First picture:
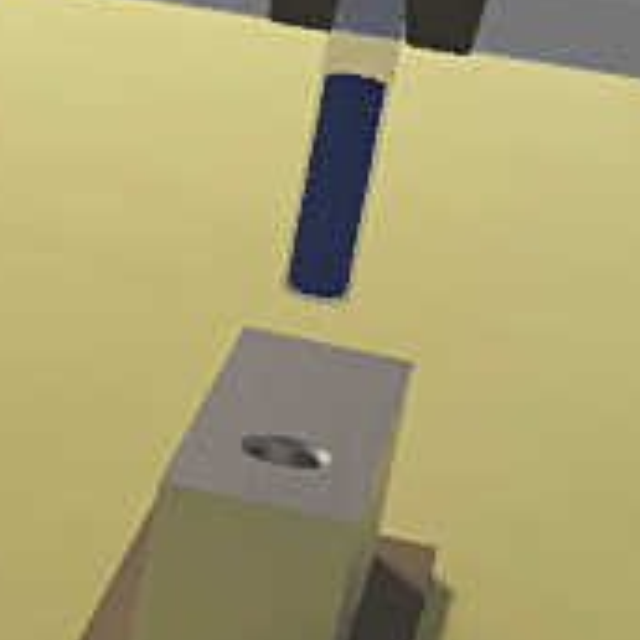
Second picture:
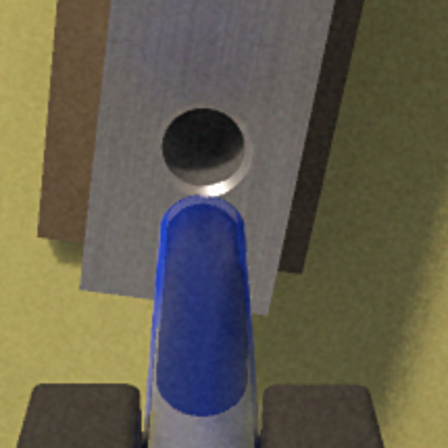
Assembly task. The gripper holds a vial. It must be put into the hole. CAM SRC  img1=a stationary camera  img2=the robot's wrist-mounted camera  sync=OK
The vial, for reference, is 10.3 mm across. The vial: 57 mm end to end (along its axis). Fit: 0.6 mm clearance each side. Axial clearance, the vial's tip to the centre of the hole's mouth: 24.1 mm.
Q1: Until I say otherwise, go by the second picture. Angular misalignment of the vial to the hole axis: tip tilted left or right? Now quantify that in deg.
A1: 0°
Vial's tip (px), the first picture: (314, 295)
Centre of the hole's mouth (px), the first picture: (285, 451)
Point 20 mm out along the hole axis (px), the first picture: (309, 321)
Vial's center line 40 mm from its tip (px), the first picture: (366, 24)
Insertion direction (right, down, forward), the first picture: [-0.17, 0.95, 0.27]
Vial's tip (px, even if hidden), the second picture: (202, 230)
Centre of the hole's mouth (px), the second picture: (203, 151)
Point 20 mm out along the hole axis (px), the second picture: (203, 213)
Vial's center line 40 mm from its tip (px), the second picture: (201, 429)
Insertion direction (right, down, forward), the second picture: [-0.03, -0.53, 0.85]
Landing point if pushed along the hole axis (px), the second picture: (203, 153)
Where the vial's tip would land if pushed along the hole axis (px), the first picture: (285, 452)
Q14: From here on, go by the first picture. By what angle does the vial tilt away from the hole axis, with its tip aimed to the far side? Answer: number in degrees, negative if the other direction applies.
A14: 0
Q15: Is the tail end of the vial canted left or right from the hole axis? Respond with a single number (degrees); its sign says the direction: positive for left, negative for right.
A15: 0
